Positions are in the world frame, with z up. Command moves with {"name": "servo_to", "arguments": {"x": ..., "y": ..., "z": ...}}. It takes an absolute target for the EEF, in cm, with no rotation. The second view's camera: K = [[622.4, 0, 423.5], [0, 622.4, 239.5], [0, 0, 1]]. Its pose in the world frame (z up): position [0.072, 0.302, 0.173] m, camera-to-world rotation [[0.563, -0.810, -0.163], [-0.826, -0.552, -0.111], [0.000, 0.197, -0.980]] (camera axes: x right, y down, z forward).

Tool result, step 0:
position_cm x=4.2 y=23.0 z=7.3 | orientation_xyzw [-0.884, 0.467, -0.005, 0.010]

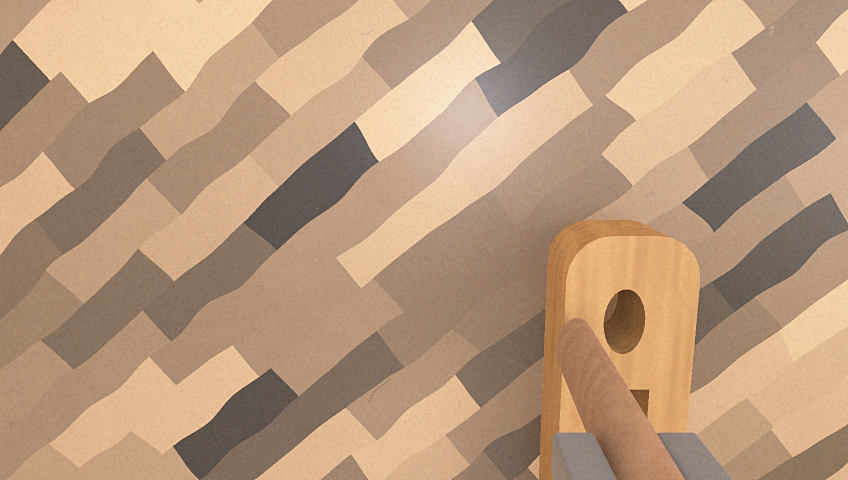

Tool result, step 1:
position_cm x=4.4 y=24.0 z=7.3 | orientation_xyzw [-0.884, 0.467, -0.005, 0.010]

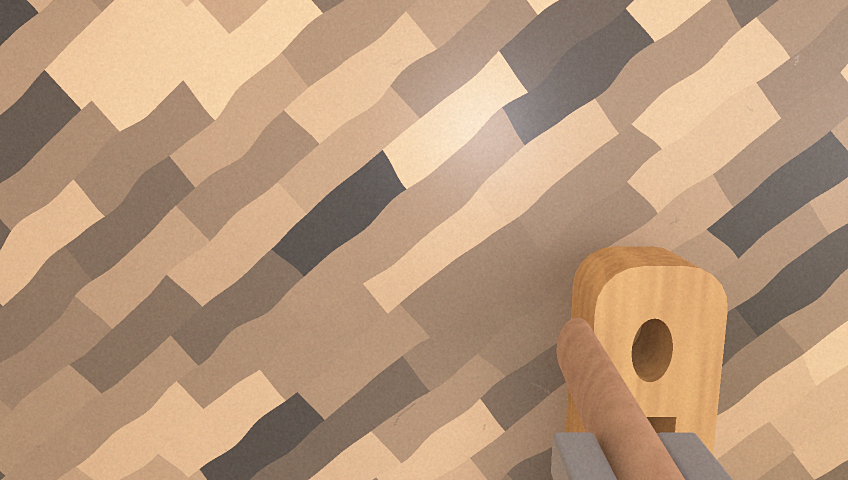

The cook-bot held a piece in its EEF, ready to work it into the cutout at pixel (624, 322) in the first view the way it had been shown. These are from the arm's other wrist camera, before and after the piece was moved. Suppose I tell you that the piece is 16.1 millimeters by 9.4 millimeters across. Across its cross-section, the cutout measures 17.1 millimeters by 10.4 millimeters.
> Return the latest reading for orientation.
[-0.884, 0.467, -0.005, 0.010]
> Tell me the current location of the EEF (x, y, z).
x=4.4 y=24.0 z=7.3
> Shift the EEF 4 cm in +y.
{"name": "servo_to", "arguments": {"x": 4.4, "y": 28.0, "z": 7.3}}
